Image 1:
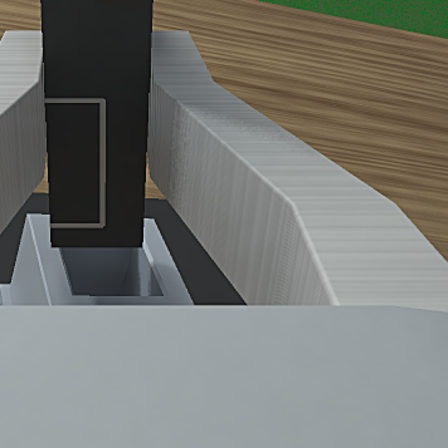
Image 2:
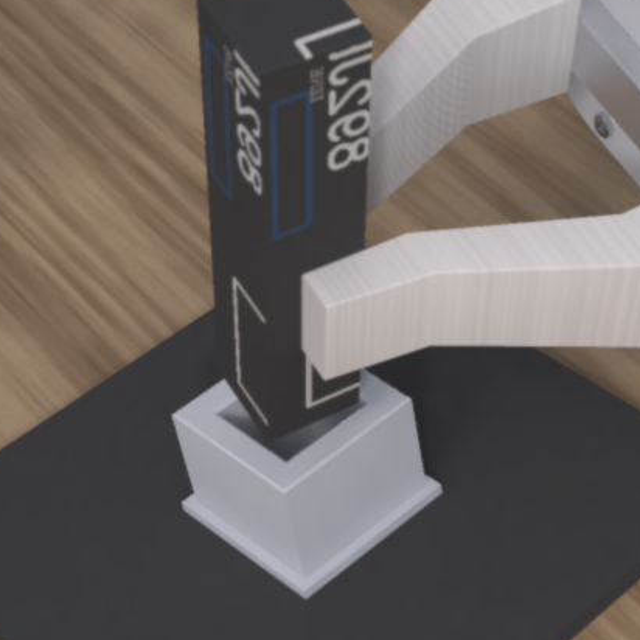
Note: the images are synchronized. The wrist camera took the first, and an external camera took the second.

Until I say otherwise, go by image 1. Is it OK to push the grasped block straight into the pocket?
No. Swing the grasped block's upper end 12.4° right and 5.5° away from the camera, pivoting on its lower end. Roll it 13.4° counterclockwise, as seen from its upper end. Move the grasped block 5 mm right. Then push it straight in.
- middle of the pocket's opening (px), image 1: (109, 260)
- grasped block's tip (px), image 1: (96, 219)
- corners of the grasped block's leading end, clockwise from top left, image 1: (55, 192), (138, 192), (142, 248), (50, 248)
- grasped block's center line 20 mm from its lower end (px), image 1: (96, 137)
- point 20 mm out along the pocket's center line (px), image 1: (133, 183)
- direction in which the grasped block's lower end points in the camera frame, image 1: [0.00, 0.87, 0.50]
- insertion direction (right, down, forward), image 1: [-0.23, 0.87, 0.44]
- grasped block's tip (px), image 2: (288, 387)
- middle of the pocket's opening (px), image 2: (291, 405)
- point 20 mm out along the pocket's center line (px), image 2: (272, 322)
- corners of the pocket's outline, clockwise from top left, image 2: (216, 410), (295, 354), (366, 400), (286, 458)
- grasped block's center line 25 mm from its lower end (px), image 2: (287, 296)
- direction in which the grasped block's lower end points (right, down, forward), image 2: [-0.15, 0.56, 0.82]
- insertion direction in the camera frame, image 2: [0.03, 0.69, 0.73]
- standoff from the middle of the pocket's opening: 9 mm
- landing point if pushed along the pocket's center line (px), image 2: (297, 423)
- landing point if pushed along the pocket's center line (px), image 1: (87, 252)
